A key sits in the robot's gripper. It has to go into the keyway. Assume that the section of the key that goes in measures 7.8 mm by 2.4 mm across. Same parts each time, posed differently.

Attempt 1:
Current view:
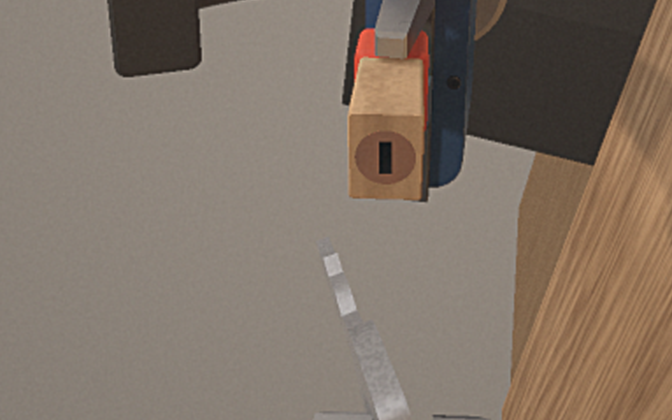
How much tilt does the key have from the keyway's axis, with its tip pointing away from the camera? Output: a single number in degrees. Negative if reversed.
8
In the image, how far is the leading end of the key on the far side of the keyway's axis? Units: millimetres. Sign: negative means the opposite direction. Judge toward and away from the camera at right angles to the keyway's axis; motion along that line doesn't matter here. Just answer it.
2.1
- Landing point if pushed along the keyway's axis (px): (341, 159)

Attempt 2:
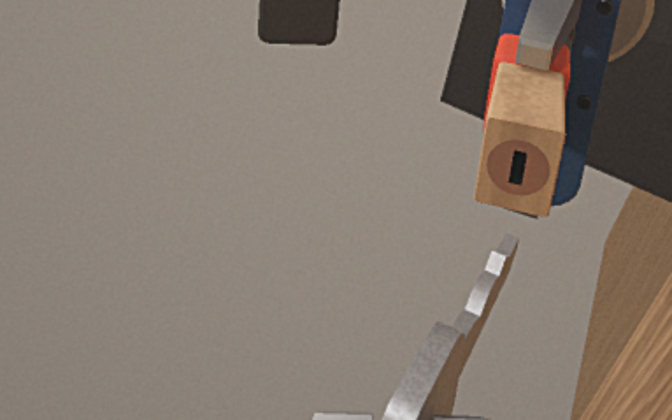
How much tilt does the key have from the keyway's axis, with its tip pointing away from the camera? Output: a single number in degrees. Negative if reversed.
0
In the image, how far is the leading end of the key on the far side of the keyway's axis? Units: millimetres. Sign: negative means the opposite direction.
-2.1
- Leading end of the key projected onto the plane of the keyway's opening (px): (520, 160)

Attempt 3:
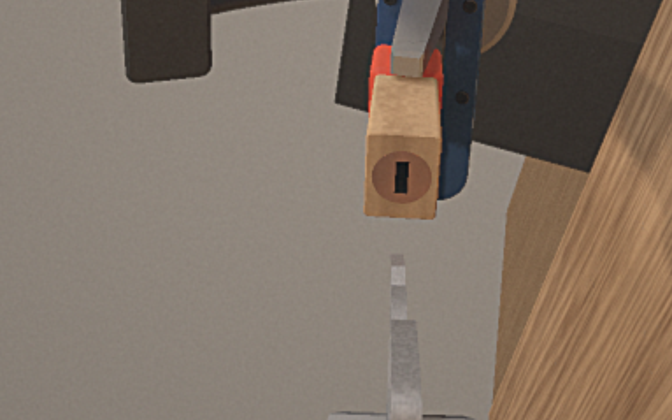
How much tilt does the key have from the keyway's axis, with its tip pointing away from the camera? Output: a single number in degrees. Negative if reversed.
12
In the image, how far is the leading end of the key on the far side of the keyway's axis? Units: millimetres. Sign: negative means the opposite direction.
-0.1
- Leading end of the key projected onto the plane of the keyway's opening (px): (400, 177)

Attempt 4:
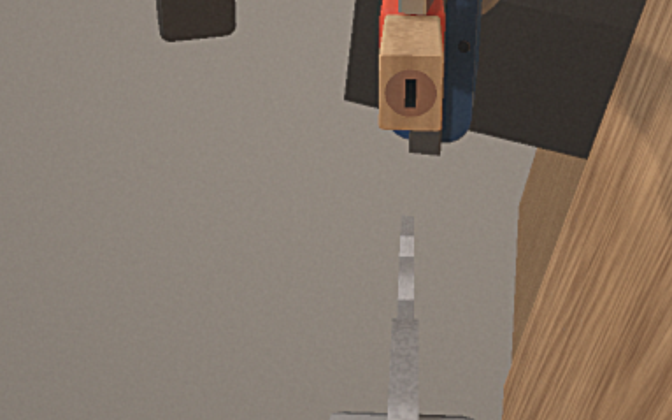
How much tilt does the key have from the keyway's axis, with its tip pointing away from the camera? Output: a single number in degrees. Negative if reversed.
0
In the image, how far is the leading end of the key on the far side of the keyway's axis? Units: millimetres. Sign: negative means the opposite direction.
0.0
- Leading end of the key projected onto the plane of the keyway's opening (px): (410, 93)

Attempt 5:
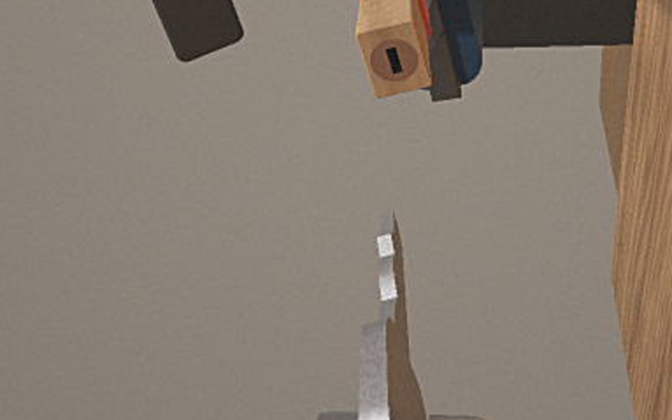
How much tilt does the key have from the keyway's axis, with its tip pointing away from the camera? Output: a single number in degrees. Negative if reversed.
5
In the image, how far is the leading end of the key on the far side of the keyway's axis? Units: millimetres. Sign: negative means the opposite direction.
-3.3
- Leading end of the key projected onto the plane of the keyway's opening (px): (391, 50)

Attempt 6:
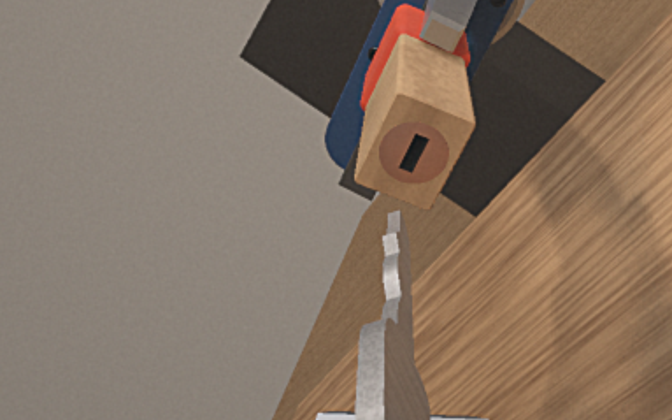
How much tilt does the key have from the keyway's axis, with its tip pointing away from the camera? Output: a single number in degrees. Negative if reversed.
-1
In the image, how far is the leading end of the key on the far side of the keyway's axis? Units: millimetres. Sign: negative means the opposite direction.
7.4
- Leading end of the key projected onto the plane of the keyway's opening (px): (397, 185)

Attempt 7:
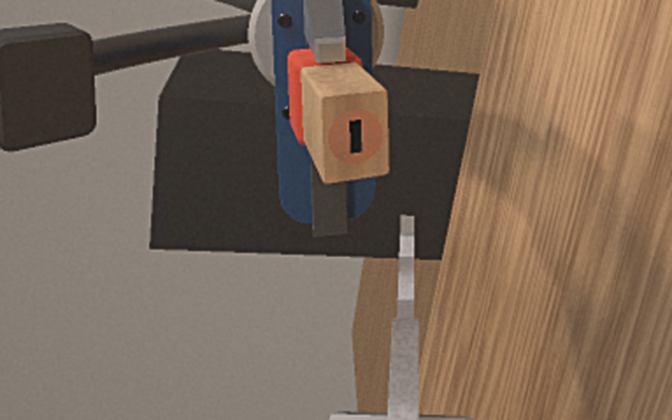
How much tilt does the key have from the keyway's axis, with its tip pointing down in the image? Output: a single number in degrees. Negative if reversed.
-11
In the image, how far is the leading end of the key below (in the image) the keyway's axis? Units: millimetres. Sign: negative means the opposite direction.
2.3
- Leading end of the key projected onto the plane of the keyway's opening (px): (355, 145)

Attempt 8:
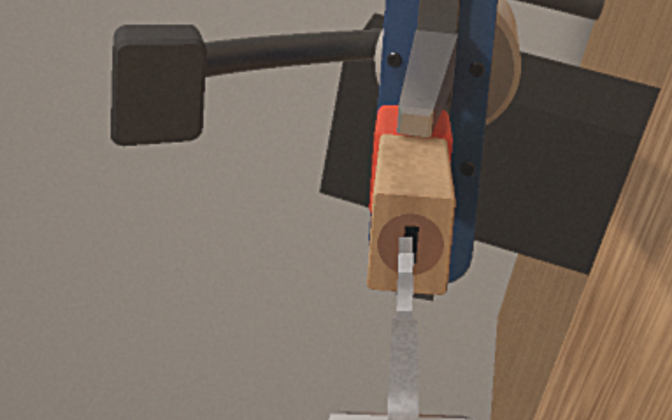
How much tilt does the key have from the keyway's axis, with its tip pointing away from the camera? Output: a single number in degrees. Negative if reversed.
-1
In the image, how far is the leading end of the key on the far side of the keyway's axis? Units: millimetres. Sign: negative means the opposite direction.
-7.7
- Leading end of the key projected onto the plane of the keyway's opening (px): (406, 210)
